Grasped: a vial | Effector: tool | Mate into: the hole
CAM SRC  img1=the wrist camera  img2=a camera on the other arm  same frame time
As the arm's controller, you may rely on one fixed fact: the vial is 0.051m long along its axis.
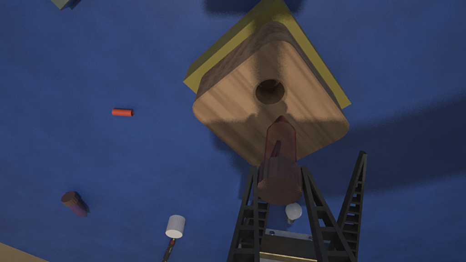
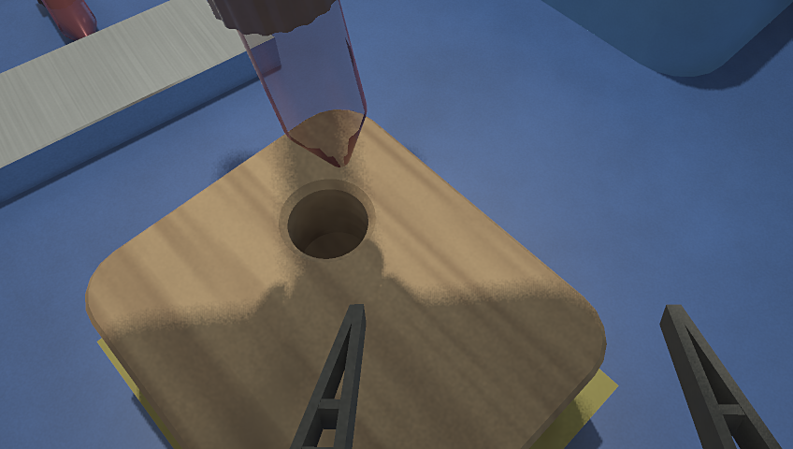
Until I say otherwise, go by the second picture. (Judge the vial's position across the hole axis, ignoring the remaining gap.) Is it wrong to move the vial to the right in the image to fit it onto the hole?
Yes
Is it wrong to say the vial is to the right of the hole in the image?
No
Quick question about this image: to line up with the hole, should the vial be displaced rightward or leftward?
It should be displaced leftward.
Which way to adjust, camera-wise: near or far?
Far.
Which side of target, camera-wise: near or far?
Near.
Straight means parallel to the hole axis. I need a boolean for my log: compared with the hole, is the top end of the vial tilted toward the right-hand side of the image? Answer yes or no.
no
